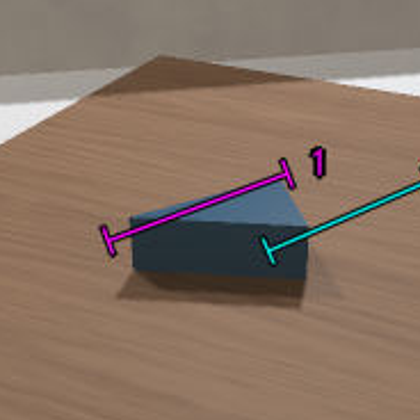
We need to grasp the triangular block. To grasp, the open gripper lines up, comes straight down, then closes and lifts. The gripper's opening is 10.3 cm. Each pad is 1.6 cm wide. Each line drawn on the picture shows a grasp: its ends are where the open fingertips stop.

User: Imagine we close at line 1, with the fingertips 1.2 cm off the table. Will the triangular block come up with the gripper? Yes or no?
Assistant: No
